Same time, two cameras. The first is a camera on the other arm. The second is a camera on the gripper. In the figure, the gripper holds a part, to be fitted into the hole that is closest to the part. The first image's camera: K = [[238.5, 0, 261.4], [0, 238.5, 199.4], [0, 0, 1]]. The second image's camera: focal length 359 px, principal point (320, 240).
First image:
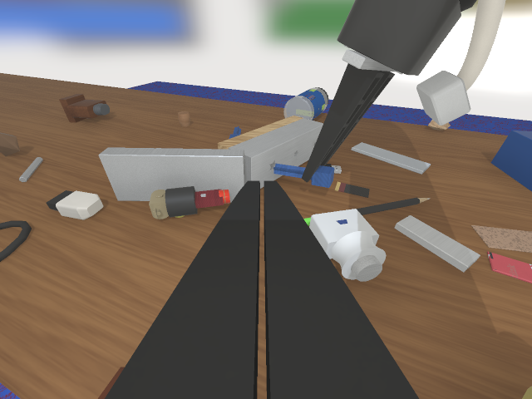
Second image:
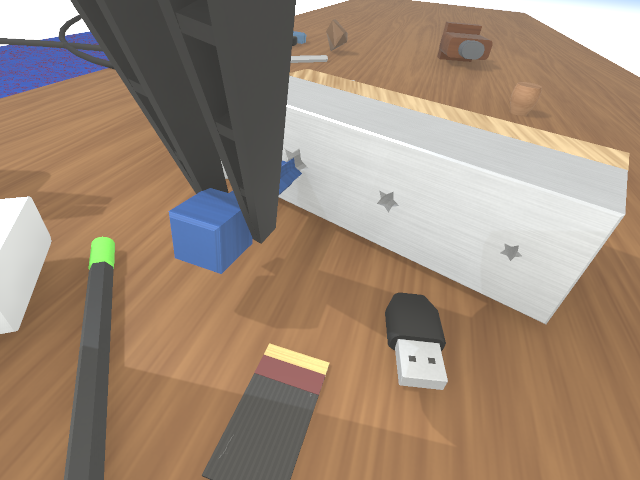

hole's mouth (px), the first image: (273, 166)
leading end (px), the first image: (275, 168)
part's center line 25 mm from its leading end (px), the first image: (297, 172)
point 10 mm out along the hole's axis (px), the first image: (280, 169)
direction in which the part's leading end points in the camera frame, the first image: [-0.89, -0.20, 0.41]
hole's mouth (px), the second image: (294, 162)
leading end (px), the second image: (288, 169)
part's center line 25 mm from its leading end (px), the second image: (259, 193)
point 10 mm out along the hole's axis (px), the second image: (278, 171)
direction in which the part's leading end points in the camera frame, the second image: [0.34, -0.48, 0.81]
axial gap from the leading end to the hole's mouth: 3 mm
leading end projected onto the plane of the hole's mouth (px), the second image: (293, 167)
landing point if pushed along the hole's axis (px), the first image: (273, 167)

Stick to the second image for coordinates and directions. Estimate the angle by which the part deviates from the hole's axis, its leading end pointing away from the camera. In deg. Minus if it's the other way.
16

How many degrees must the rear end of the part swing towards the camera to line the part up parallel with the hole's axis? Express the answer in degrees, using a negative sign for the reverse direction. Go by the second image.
-16

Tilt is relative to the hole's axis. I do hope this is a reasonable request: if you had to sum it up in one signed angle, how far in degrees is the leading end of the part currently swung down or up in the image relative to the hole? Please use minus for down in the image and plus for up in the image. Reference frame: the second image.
+6°

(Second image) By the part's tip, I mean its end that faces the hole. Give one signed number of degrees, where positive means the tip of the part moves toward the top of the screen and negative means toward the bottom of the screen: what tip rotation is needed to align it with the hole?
-6

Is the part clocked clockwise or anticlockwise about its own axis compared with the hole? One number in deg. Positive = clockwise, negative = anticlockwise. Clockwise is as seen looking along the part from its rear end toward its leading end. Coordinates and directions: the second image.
0

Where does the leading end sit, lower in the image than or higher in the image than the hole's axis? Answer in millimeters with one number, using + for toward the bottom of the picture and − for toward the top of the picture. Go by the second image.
1

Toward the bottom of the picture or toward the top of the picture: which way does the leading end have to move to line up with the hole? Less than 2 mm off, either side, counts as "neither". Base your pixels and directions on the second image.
neither

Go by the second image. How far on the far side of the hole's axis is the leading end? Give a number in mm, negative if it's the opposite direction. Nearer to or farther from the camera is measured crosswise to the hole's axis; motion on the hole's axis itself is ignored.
1

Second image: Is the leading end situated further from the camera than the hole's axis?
yes
